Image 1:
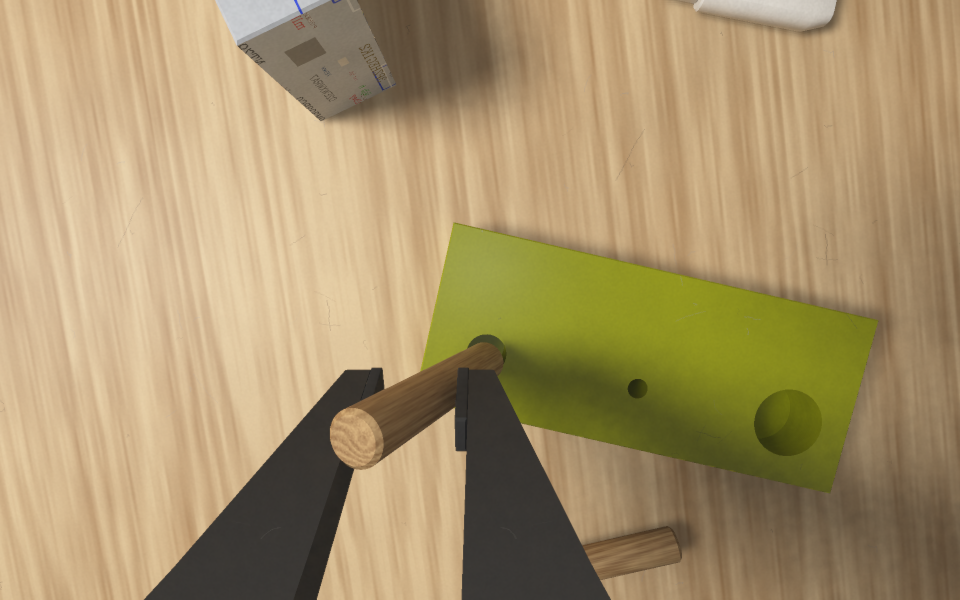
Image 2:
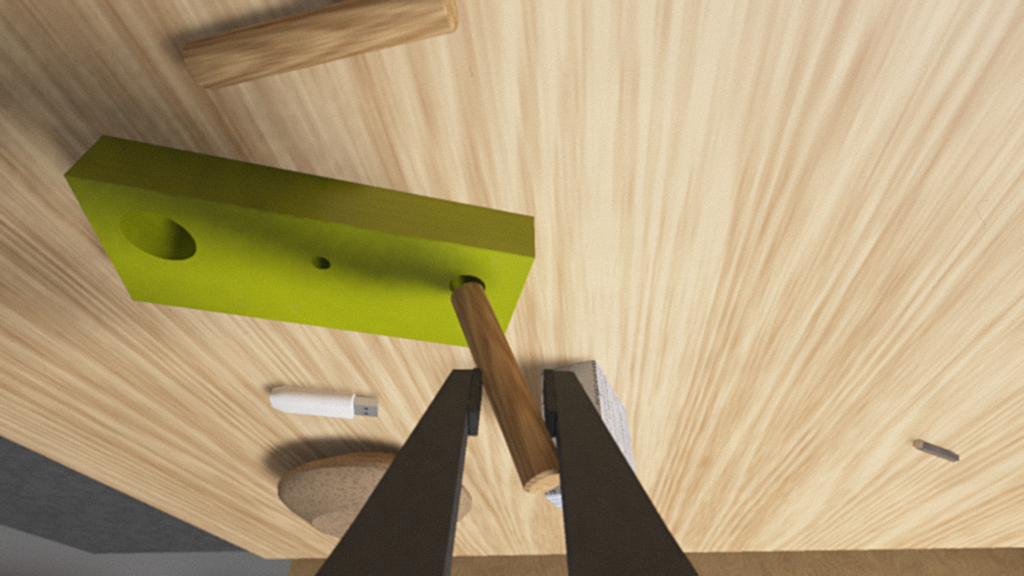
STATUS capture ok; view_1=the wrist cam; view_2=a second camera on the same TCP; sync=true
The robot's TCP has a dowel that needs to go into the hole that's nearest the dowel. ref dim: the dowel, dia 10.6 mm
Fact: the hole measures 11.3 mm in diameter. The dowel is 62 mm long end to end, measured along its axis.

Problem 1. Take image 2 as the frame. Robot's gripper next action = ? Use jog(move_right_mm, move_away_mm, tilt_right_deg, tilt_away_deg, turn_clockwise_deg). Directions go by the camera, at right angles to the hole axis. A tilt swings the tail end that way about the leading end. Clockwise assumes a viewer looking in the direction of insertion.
jog(0.1, 1.2, -21, 5, 0)
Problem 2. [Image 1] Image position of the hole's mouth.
[486, 354]
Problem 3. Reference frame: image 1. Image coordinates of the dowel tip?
[486, 360]
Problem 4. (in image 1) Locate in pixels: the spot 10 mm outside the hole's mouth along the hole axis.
[486, 360]
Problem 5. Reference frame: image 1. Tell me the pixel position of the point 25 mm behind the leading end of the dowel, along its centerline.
[447, 383]
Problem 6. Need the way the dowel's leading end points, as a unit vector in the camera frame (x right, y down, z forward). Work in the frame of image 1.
[0.37, -0.11, 0.92]
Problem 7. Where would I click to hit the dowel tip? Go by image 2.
[466, 293]
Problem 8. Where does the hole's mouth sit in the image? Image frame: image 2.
[467, 286]
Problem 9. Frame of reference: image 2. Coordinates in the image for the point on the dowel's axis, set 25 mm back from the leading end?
[493, 356]
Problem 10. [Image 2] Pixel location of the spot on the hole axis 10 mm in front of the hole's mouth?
[465, 312]
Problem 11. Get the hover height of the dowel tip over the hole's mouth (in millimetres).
4
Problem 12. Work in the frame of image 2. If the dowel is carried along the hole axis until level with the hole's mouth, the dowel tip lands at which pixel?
[467, 284]
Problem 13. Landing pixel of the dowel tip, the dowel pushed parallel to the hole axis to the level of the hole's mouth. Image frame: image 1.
[486, 358]
